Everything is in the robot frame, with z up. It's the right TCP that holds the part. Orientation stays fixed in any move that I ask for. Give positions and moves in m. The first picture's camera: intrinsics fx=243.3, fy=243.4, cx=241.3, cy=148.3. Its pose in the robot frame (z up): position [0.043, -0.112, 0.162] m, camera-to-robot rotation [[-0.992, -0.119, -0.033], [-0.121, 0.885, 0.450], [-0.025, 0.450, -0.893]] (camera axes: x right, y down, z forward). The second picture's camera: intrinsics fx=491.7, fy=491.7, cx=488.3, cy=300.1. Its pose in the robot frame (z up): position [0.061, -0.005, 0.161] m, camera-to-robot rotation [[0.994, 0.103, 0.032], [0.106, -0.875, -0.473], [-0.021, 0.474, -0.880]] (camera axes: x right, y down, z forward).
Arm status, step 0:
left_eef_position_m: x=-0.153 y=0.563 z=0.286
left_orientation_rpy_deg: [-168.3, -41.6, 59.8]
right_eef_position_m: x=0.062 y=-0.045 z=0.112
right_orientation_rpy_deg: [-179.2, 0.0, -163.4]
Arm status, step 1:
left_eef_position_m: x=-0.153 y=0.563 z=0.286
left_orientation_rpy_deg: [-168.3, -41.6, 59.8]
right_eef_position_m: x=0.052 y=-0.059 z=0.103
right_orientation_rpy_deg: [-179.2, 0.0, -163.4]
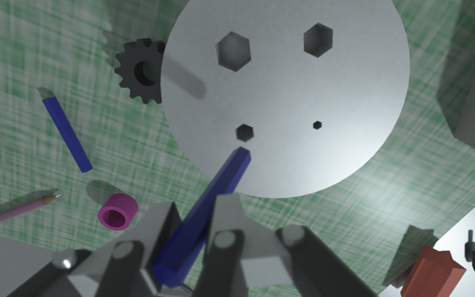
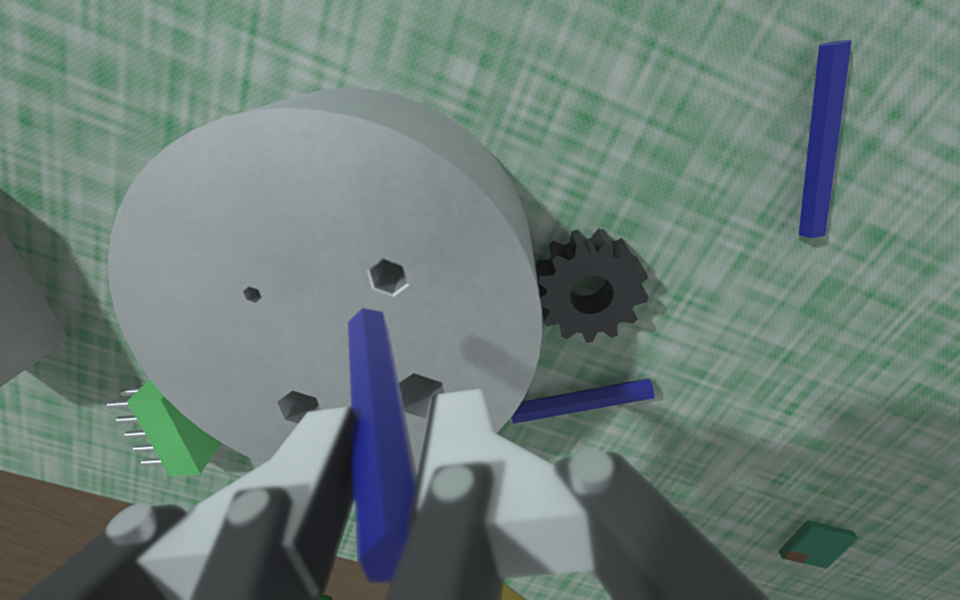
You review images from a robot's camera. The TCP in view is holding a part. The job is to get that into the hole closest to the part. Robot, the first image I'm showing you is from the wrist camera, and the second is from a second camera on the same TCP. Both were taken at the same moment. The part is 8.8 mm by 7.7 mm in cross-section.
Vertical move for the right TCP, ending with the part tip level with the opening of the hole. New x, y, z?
x=0.052 y=-0.059 z=0.079

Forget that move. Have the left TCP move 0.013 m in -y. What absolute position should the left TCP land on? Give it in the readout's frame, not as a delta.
x=-0.153 y=0.550 z=0.286

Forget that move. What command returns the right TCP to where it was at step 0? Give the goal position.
x=0.062 y=-0.045 z=0.112
